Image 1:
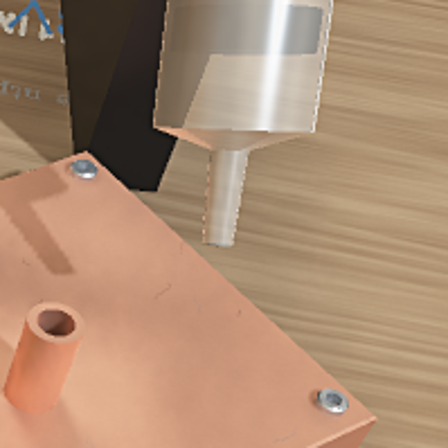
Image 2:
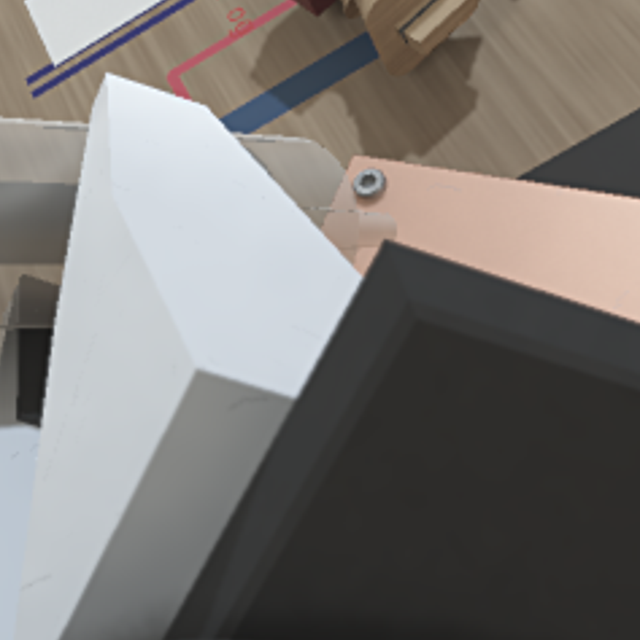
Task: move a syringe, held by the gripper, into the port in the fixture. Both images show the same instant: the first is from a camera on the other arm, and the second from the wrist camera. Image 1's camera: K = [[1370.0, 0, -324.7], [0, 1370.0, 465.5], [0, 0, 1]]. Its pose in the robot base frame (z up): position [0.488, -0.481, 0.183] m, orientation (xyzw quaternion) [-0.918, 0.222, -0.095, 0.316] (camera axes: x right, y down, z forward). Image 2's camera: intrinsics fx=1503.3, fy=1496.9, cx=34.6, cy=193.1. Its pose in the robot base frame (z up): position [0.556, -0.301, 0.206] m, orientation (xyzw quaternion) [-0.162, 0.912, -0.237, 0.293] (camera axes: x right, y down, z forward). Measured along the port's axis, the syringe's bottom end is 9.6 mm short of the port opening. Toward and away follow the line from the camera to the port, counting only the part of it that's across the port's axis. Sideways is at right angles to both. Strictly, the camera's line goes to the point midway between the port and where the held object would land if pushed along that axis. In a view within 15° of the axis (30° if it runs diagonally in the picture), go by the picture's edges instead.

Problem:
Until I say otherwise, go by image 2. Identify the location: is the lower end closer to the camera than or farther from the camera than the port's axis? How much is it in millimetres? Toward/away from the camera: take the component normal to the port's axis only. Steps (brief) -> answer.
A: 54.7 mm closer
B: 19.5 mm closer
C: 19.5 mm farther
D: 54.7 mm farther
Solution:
Image 2: lower end at [384, 230], port at [579, 331]
Image 1: lower end at [217, 244], port at [56, 322]
Let g be the gap along the axis, d the offset away from image 2's camera, and s the offset to the right in image 2
s ≈ -15.9 mm
In image 2 it looks 20.6 mm out along the axis: 0.49 g + 0.87 d + 0.07 s = 20.6
In image 1 it looks 18.5 mm out along the axis: 0.73 g + 0.03 d - 0.68 s = 18.5
Solving: g = 9.7 mm, d = 19.5 mm
Answer: C

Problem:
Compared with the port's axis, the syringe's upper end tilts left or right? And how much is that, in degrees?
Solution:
34 degrees left

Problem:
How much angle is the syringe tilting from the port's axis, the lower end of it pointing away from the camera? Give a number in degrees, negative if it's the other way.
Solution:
14
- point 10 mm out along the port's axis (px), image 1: [72, 275]
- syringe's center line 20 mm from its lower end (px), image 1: [234, 110]
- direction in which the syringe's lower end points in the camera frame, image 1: [-0.03, 0.97, 0.25]
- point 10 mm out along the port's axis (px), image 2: [563, 292]
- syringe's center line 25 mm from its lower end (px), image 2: [244, 227]
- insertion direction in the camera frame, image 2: [0.46, 0.53, 0.72]
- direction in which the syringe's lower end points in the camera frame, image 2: [0.82, 0.03, 0.58]
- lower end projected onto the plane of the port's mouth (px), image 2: [405, 266]
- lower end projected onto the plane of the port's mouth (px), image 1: [196, 290]
